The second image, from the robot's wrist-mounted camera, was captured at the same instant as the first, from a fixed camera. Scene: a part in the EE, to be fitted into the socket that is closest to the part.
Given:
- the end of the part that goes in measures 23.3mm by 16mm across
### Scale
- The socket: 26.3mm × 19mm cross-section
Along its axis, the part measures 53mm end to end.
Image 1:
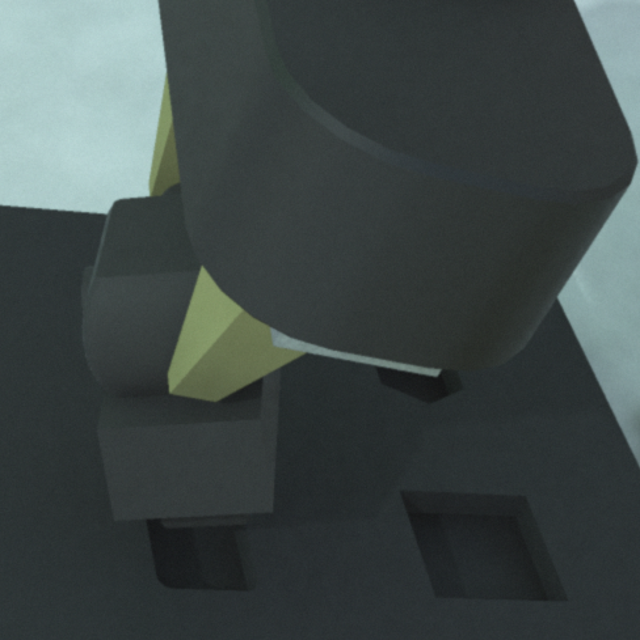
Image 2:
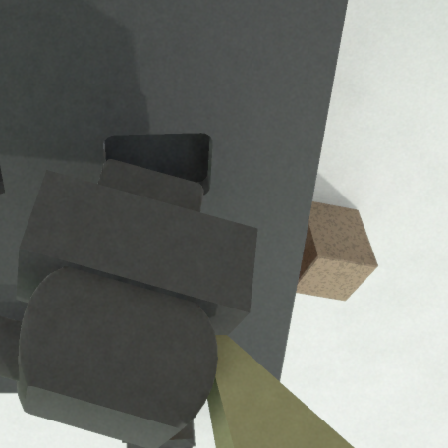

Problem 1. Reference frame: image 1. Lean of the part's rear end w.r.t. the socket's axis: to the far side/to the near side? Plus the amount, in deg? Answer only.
Far side, 4°
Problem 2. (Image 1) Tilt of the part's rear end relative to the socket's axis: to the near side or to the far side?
Far side
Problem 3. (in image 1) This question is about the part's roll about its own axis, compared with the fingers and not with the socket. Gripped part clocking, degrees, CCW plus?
-7°
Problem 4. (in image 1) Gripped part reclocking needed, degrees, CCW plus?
+7°
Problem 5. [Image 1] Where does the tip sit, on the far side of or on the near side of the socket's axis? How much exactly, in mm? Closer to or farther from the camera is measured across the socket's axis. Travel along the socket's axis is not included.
Far side, 2.4 mm
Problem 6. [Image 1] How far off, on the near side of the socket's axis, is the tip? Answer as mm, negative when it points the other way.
-2.4
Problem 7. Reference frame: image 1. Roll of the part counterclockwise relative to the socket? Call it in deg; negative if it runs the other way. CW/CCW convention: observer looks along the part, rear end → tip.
-14
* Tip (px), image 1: [210, 488]
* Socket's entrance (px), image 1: [198, 533]
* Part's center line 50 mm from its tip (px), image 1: [172, 246]
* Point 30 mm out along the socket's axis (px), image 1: [238, 416]
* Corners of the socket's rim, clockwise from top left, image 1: [138, 478], [235, 483], [261, 591], [158, 588]
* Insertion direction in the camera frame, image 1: [-0.21, 0.76, 0.62]
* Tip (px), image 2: [148, 188]
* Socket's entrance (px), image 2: [157, 166]
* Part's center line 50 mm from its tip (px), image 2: [99, 404]
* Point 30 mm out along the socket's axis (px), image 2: [162, 249]
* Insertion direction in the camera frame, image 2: [0.05, -0.57, 0.82]
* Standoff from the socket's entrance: 9.5 mm
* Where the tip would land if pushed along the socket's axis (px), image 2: [147, 165]
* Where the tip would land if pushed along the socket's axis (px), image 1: [198, 523]
